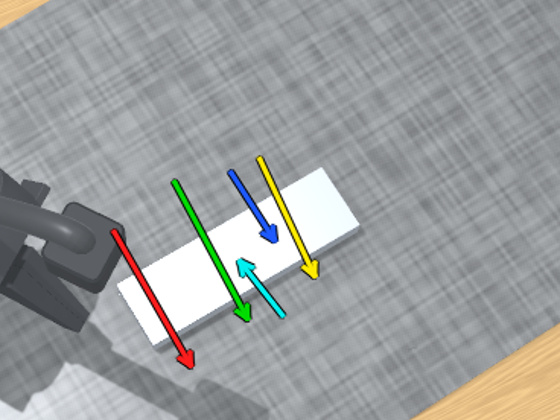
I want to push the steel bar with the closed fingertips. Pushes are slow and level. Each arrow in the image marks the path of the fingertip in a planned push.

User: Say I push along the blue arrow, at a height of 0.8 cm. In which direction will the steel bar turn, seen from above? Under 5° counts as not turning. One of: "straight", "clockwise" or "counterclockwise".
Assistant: clockwise
